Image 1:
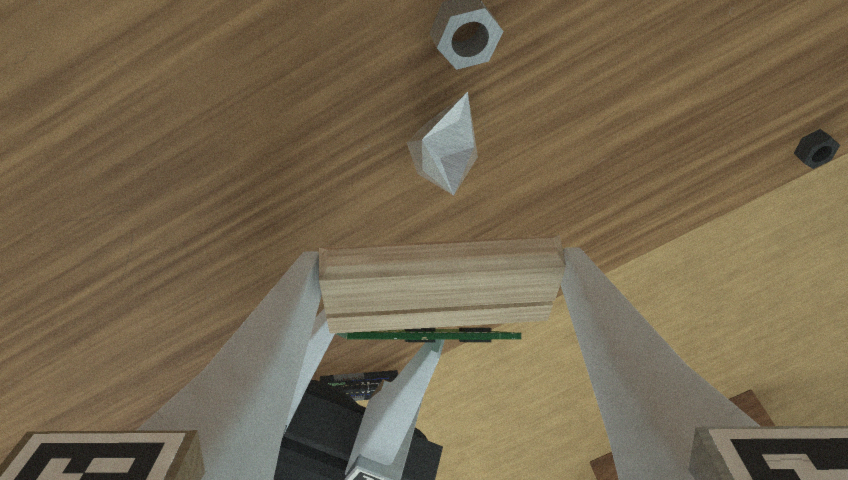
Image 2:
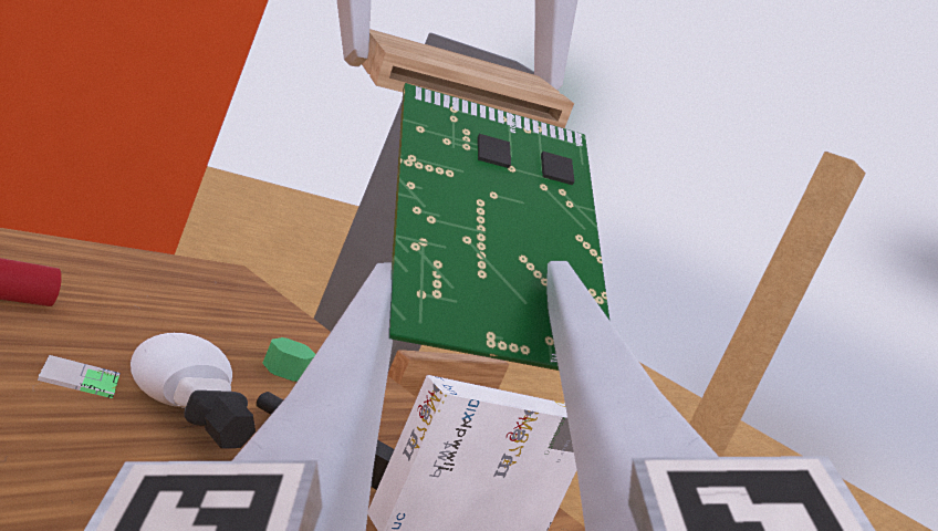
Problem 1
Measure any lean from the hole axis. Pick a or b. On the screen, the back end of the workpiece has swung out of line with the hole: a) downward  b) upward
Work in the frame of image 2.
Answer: a
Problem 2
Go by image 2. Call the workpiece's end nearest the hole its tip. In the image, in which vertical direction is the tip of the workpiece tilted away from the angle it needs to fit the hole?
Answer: Up
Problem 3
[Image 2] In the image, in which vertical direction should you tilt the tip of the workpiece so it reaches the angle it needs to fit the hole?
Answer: Down
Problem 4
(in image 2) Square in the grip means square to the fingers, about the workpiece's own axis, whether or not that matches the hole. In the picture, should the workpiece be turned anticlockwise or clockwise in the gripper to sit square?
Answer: anticlockwise
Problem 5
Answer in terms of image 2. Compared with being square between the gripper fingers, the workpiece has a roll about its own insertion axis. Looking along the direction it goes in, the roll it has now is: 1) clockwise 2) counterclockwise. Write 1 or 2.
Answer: 1
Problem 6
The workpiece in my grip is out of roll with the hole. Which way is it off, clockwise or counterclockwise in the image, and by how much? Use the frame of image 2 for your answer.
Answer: Counterclockwise, by 2°.
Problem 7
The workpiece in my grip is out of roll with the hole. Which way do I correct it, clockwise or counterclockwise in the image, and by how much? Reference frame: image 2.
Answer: Clockwise, by 2°.
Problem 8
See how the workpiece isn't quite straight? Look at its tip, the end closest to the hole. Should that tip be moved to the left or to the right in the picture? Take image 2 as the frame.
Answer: Left
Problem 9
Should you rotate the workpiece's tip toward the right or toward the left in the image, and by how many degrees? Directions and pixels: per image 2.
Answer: Toward the left, 15°
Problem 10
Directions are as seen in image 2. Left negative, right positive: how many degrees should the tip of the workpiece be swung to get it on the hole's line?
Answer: -15°
